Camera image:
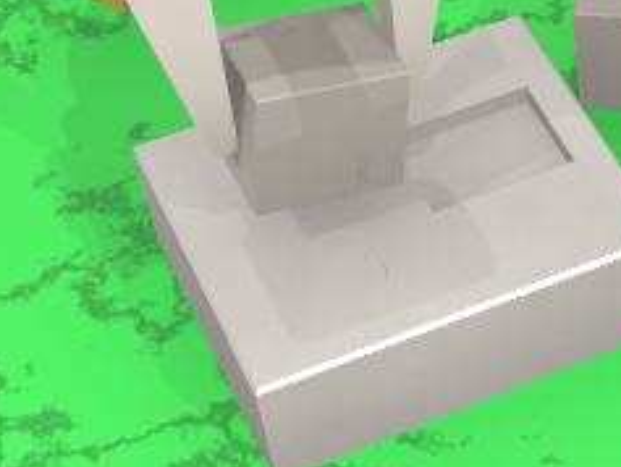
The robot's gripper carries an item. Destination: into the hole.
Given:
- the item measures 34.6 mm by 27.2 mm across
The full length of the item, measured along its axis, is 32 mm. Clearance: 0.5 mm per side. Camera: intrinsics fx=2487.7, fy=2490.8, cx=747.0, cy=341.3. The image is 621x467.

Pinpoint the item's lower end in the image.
(308,164)
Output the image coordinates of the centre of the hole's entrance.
(480,148)
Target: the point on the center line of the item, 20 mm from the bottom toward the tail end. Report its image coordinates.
(310,94)
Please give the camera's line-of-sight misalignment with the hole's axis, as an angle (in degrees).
45 degrees
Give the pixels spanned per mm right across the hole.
4.3
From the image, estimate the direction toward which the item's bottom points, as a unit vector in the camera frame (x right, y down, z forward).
[-0.14, 0.72, 0.68]
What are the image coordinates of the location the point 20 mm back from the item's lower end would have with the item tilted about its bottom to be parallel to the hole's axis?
(295,100)
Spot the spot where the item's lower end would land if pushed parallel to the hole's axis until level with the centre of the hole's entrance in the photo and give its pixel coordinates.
(315,196)
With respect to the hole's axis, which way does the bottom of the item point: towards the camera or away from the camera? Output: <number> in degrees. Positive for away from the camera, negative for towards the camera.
-5
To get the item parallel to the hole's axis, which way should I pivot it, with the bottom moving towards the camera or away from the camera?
away
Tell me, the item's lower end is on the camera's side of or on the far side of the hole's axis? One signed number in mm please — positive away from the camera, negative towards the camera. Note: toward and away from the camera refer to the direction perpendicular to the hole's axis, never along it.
-7.3
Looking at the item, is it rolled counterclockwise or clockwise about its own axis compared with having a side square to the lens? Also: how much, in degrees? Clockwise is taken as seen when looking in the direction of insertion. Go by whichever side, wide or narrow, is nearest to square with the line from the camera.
counterclockwise, 21 degrees
